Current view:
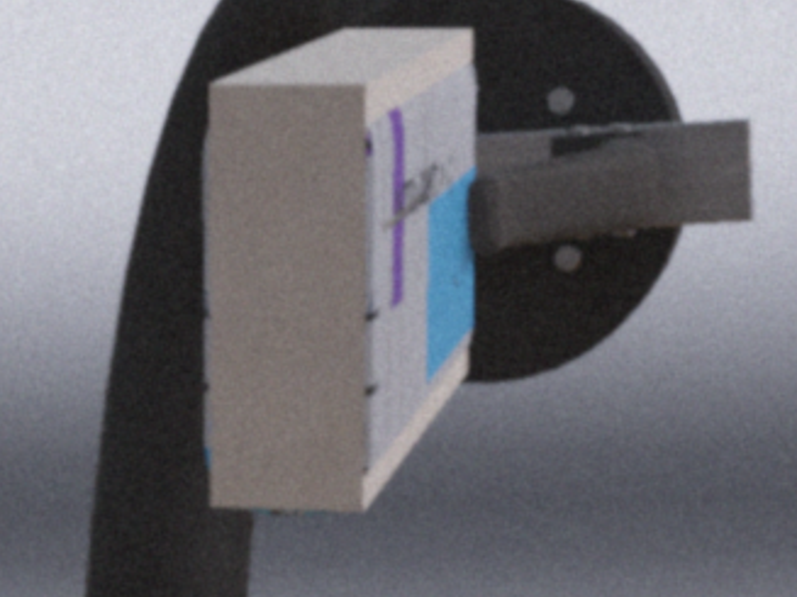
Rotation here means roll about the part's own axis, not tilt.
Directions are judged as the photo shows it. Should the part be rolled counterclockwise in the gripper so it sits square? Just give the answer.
yes
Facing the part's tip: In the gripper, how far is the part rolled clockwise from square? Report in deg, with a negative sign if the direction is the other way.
4
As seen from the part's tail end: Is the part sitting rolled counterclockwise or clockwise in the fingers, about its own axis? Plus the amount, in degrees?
4° counterclockwise
